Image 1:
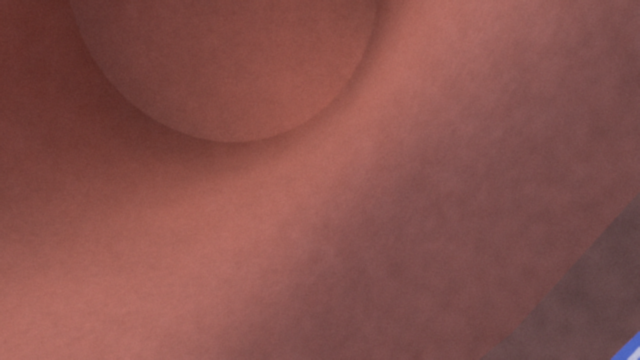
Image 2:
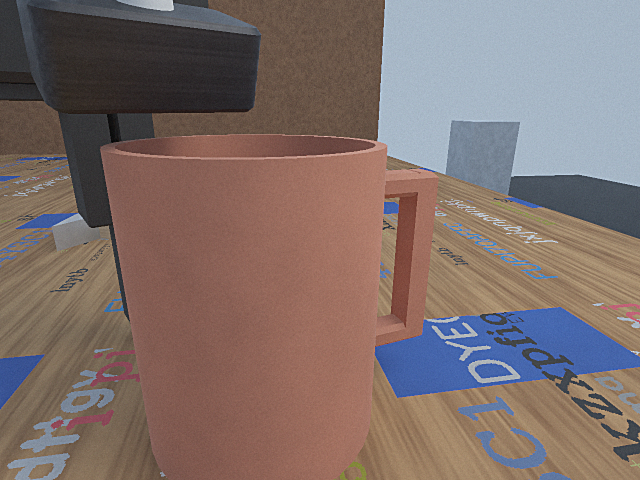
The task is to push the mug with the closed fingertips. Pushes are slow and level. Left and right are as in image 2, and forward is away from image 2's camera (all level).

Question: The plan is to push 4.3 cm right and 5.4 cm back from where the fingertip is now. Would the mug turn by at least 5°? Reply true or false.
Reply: true
